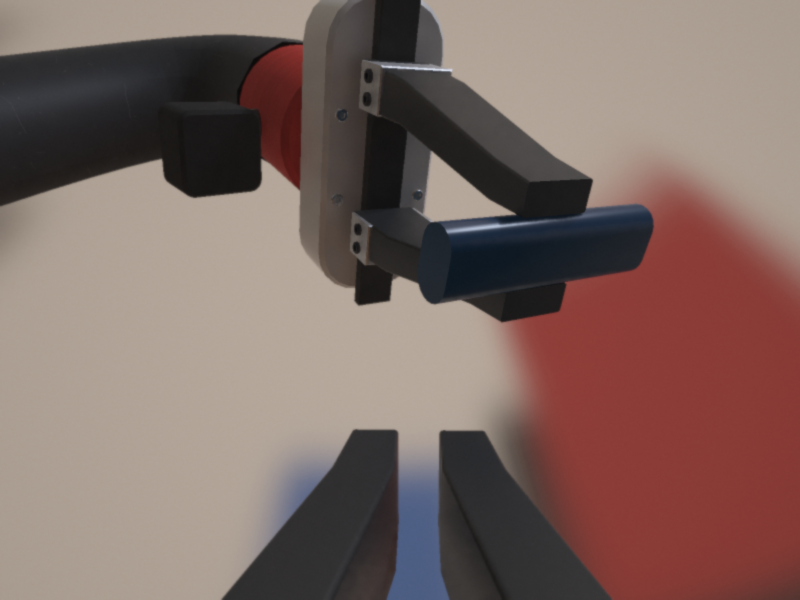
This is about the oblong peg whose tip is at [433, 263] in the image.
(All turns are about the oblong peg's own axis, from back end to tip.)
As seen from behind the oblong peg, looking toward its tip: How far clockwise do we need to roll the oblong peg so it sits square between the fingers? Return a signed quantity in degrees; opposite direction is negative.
3
